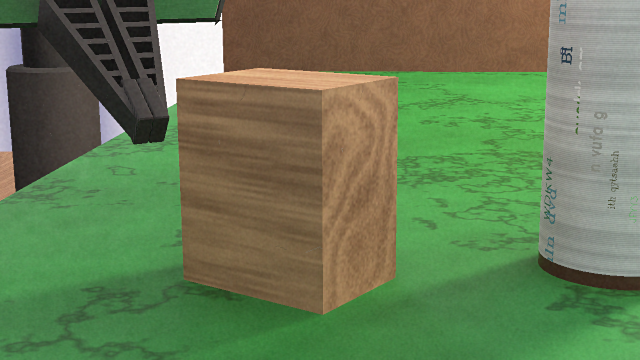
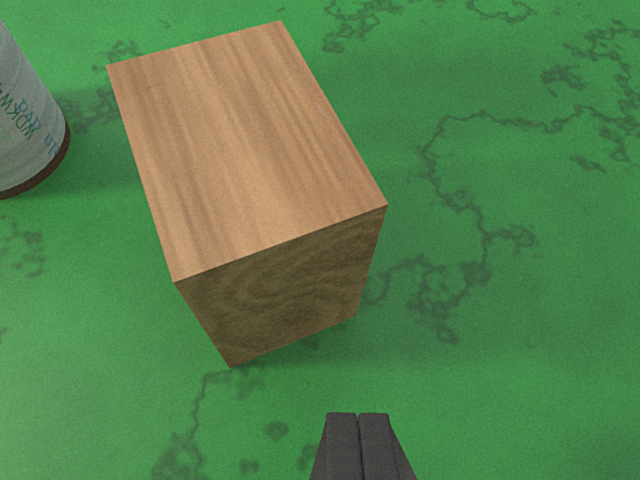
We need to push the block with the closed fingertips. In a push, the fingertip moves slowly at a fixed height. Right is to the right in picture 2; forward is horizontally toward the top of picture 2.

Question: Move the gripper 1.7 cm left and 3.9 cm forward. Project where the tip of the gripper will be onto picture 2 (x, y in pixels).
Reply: [280, 264]

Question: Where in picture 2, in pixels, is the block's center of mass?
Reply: [252, 212]

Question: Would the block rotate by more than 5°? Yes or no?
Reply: No
